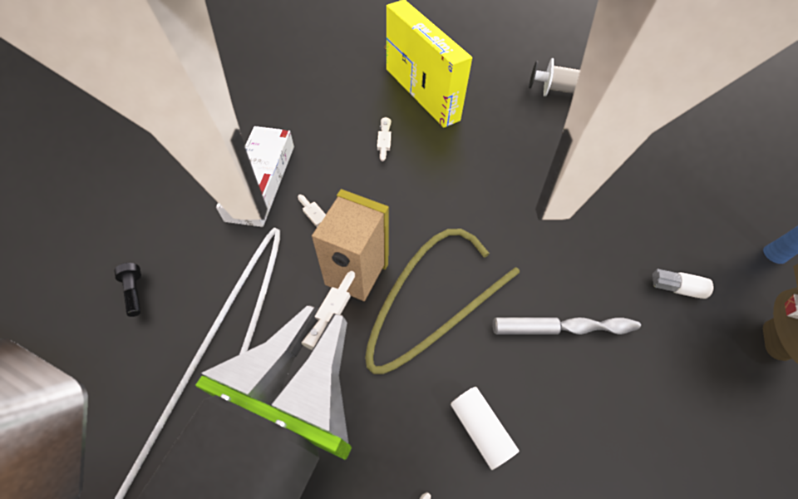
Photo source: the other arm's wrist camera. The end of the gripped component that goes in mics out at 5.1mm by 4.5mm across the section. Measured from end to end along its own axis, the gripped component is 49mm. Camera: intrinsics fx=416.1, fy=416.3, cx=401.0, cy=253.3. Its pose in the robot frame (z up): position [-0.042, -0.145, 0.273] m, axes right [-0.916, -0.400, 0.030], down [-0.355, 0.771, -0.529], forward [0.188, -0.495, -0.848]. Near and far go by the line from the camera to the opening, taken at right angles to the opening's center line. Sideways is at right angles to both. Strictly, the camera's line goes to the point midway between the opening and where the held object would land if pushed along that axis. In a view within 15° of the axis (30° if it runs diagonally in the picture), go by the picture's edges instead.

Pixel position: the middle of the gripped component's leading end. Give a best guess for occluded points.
[352, 272]
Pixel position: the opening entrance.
[339, 261]
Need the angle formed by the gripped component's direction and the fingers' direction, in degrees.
0
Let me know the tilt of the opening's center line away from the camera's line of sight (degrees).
65
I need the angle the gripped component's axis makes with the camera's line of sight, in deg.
66
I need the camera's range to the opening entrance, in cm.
24.6 cm
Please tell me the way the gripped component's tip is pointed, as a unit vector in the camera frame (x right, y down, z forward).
[0.40, -0.77, 0.49]
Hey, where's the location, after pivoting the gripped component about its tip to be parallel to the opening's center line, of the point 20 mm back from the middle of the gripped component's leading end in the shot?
[336, 300]
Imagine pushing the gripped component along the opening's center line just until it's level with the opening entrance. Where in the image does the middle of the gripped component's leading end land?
[354, 269]
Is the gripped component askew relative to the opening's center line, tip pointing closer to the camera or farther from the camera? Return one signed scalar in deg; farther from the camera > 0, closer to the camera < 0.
0
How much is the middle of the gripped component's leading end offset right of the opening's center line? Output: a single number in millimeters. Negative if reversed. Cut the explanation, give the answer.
9.7
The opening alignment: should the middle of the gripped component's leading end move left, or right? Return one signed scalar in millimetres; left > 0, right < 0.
9.7
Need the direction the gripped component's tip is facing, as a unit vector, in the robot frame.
[0.00, -1.00, 0.00]
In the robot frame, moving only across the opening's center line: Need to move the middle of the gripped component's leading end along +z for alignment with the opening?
yes
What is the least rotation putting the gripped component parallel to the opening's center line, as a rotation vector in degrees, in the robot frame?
[0, 0, 0]
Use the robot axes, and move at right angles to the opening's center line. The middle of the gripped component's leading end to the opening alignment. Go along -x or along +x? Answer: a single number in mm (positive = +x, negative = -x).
9.5
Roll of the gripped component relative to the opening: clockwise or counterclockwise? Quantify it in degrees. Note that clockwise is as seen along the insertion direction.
Hard to tell from this view: probably between 2° clockwise and 51° counterclockwise. A closer look or another angle would help.
